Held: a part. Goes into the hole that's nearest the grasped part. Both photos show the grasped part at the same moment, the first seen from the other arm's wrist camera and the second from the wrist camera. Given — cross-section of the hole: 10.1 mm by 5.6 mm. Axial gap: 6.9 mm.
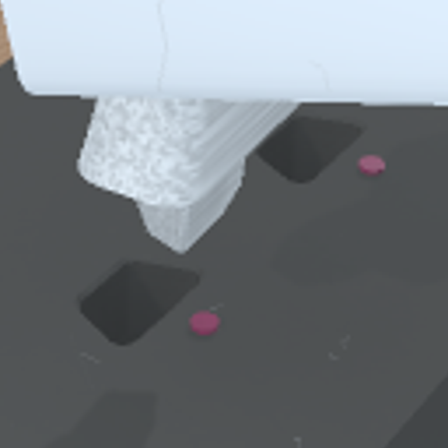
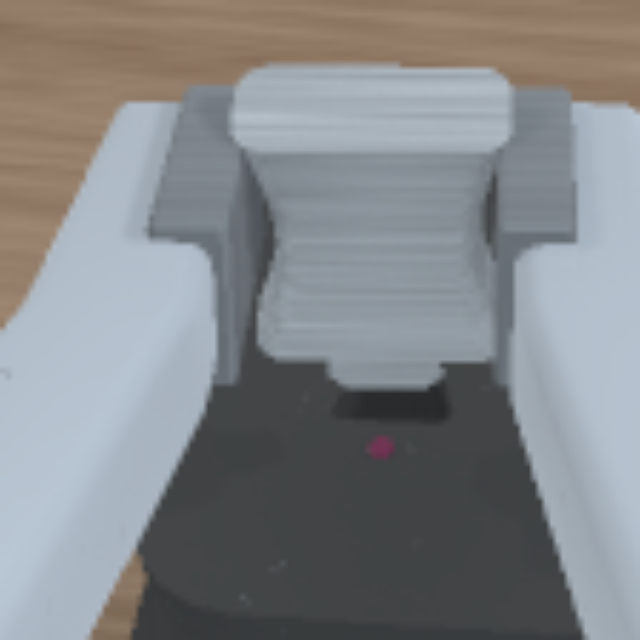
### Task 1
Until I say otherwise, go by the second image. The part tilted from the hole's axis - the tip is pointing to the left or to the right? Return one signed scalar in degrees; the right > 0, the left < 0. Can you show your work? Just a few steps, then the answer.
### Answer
Tip at x=387, y=372
30 mm back along its center line: x=373, y=124
If it were straight, that would be at x=330, y=118
The difference has a component of 40.1 px to the right
At about 13.99 px/mm, that's 40.1 / 13.99 = 2.9 mm
Its rear end leans asin(2.9 / 30) = 6° that way, so its tip points to the left
=> -6
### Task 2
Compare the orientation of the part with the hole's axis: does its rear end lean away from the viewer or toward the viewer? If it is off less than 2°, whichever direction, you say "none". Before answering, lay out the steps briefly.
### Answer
Tip at x=387, y=372
30 mm back along its center line: x=373, y=124
If it were straight, that would be at x=330, y=118
The difference has a component of 13.3 px toward the viewer
At about 9.81 px/mm, that's 13.3 / 9.81 = 1.4 mm
Its rear end leans asin(1.4 / 30) = 3° that way, so its tip points away from the viewer
=> toward
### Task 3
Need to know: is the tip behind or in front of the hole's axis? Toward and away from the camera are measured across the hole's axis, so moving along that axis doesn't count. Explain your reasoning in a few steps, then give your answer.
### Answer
The second image: tip at x=387, y=372, hole at x=393, y=391
The first image: tip at x=182, y=224, hole at x=134, y=293
Let g be the gap along the axis, d the offset away from the second image's camera, and s the offset to the right in the second image
s ≈ -0.1 mm
In the second image it looks 1.6 mm out along the axis: 0.61 g + 0.79 d = 1.6
In the first image it looks 3.1 mm across the axis (right is positive): -0.97 d + 0.26 s = 3.1
Solving: g = 6.8 mm, d = -3.2 mm
=> in front
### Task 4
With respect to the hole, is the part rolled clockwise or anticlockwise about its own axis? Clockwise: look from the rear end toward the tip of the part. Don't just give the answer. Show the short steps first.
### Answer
Across its tip, its midline runs from x=347, y=371 to x=426, y=372
Matched to the hole, that would run from x=348, y=367 to x=426, y=376
So it's rolled about 7° anticlockwise
=> anticlockwise
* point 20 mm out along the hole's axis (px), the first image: x=141, y=46
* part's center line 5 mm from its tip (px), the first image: x=190, y=160
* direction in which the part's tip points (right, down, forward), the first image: [-0.08, 0.79, 0.61]
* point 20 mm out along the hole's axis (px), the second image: x=359, y=237
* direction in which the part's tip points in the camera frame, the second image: [0.00, 0.71, 0.71]
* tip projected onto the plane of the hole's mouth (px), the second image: x=398, y=422
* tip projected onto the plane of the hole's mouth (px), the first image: x=178, y=303
